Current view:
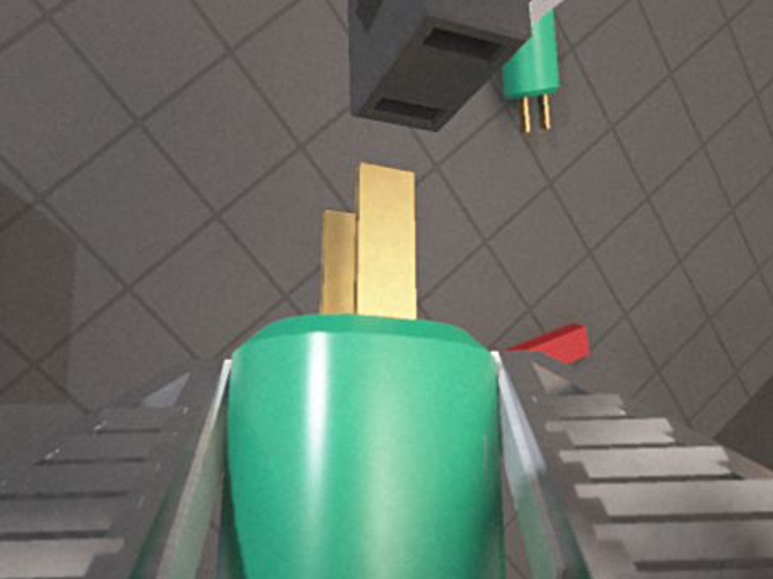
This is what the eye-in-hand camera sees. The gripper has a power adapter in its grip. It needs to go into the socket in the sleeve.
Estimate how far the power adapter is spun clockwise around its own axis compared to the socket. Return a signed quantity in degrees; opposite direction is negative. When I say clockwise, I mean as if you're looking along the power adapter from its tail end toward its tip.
-1.7

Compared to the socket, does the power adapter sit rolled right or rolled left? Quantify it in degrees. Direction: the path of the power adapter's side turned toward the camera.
Left, 1.7°

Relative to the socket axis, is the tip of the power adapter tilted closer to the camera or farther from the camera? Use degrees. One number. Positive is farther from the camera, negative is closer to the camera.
+2.4

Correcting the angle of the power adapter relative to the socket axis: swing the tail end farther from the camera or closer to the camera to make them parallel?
Farther

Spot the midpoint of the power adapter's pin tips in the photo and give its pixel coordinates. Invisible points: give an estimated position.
(365, 192)

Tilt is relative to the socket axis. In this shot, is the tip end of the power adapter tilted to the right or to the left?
It's tilted to the right.

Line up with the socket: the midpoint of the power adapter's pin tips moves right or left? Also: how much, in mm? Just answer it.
Right, 8.2 mm

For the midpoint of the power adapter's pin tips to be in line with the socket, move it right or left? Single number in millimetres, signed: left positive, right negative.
-8.2

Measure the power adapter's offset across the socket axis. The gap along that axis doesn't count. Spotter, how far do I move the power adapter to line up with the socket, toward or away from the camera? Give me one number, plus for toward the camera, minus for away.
+9.0 mm

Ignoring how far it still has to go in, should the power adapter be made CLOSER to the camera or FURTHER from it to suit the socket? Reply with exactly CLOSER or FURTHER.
CLOSER

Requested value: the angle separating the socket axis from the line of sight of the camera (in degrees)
57.0°

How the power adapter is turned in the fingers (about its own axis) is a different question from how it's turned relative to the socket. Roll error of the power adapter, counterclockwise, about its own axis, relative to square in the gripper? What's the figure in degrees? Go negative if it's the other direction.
-21.3

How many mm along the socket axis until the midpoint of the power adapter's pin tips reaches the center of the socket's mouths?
8.4 mm

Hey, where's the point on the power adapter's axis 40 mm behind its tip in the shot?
(360, 549)

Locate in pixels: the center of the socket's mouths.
(432, 82)
